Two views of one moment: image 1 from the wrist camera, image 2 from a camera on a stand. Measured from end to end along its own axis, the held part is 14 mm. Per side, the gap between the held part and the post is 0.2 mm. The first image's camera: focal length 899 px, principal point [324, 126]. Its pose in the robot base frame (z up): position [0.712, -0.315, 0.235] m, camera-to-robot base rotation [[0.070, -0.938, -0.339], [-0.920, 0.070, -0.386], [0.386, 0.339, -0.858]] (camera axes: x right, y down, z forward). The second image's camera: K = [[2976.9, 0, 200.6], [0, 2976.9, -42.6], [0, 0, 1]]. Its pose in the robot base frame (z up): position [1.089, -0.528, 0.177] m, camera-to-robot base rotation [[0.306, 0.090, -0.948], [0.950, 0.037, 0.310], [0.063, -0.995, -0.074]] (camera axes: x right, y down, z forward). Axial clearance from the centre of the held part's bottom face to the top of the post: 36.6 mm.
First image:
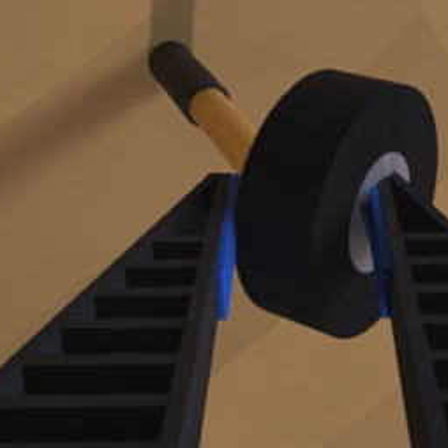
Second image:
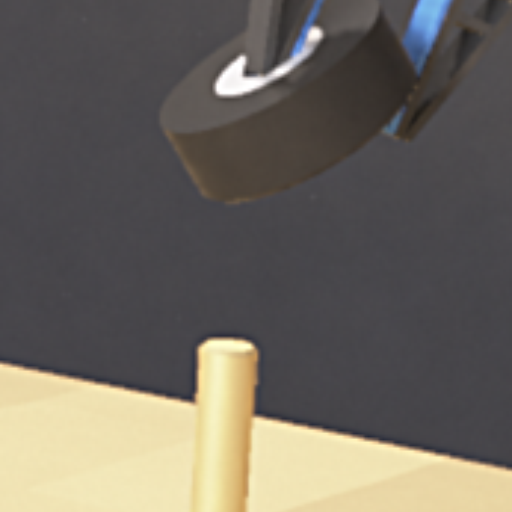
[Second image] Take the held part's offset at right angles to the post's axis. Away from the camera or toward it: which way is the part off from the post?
toward
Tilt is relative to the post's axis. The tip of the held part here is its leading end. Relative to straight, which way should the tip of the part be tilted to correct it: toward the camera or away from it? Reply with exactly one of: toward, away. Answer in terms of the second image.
toward
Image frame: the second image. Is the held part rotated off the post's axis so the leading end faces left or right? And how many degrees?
right, 32°
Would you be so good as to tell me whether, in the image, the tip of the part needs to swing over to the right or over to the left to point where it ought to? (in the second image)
It needs to swing 32° over to the left.
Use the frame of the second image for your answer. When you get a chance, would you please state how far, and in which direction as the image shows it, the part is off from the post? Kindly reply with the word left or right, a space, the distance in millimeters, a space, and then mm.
right 11 mm
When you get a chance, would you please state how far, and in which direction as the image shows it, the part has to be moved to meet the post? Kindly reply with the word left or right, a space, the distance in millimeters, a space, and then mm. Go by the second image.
left 11 mm
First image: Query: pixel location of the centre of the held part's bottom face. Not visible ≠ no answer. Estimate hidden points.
[305, 190]
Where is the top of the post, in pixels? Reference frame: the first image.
[264, 171]
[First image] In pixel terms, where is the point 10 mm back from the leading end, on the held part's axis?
[360, 206]
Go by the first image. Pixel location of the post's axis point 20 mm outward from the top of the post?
[301, 214]
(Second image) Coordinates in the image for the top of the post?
[229, 345]
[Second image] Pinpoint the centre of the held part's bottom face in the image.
[309, 132]
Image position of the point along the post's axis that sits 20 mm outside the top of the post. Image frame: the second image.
[237, 222]
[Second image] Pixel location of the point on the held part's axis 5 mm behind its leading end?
[294, 105]
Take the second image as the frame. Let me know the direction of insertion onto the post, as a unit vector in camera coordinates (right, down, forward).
[-0.06, 1.00, 0.07]
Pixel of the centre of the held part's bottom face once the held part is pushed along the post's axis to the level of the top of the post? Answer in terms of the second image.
[294, 362]
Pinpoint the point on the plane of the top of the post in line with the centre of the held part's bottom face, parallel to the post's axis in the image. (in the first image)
[235, 114]
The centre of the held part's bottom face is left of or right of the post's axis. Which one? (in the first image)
left
